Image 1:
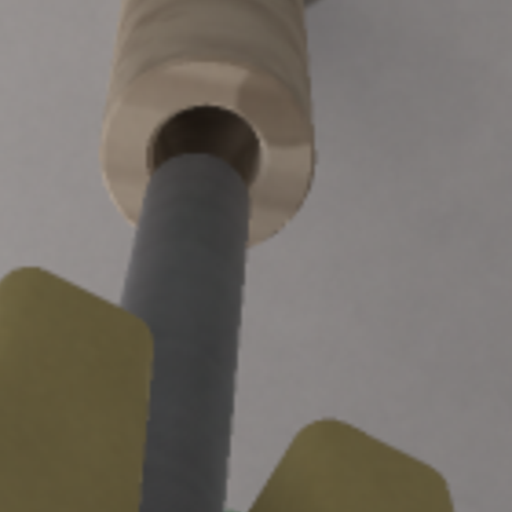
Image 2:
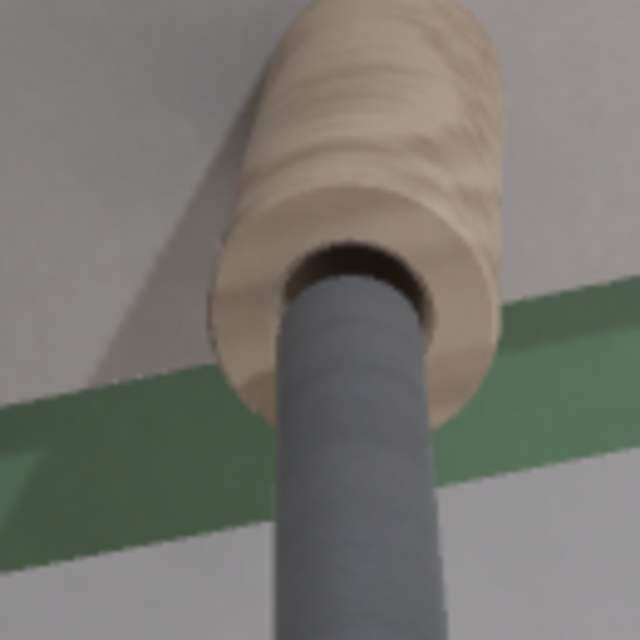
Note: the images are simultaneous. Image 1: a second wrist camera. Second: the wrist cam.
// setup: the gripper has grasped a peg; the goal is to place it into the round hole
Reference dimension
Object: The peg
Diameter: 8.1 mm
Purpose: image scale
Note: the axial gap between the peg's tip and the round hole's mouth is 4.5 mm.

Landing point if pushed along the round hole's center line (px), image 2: (354, 297)
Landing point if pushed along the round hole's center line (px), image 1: (198, 171)
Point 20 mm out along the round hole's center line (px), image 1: (201, 305)
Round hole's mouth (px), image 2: (352, 317)
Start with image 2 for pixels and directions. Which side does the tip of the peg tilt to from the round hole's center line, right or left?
Left
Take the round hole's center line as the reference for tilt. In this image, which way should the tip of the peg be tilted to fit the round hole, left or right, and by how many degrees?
Right, 6 degrees
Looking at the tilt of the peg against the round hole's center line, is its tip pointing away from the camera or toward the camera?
Toward
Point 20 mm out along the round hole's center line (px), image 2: (325, 495)
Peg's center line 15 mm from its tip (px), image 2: (355, 495)
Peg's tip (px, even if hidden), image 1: (197, 201)
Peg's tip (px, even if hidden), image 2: (349, 333)
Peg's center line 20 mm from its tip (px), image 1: (178, 323)
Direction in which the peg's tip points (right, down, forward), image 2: [-0.04, -0.29, 0.96]
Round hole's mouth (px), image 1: (207, 158)
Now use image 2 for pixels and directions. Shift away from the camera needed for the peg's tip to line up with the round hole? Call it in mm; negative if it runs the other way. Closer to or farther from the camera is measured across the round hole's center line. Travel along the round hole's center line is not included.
1.2
